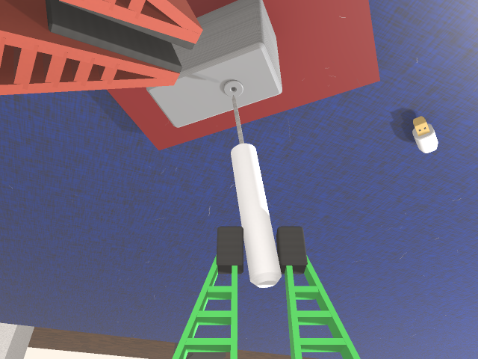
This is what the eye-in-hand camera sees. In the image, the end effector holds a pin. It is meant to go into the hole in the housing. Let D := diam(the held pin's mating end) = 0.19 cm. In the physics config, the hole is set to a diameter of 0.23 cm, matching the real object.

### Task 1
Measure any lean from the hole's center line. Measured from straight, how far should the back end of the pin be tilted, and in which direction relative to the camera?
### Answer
4°, toward the camera
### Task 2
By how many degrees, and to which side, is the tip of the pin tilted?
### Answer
8° to the left
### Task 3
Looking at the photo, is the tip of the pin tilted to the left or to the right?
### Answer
To the left.
